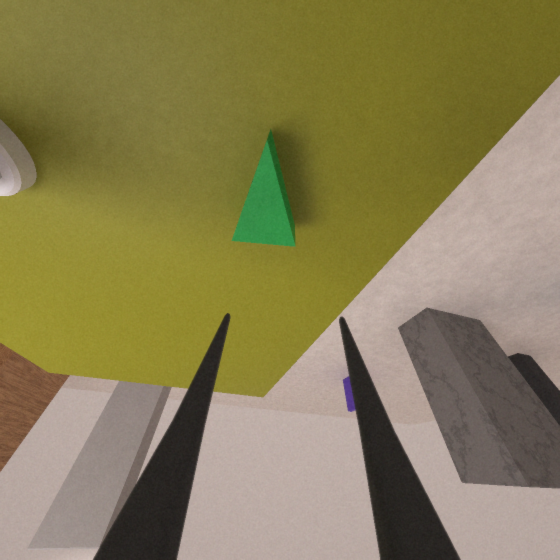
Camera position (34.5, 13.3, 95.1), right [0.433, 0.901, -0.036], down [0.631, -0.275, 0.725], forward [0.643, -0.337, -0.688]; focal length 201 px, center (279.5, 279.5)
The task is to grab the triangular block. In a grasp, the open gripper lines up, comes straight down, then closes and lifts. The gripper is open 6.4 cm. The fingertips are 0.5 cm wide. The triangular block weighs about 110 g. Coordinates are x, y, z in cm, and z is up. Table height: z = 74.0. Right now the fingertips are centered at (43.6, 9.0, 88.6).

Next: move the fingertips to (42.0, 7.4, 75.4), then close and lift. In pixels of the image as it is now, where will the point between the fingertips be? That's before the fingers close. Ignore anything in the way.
(266, 201)

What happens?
It's held firmly, and lifts cleanly.

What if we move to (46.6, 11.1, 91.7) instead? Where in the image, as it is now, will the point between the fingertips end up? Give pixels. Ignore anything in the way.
(341, 386)

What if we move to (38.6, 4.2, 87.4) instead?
(166, 270)
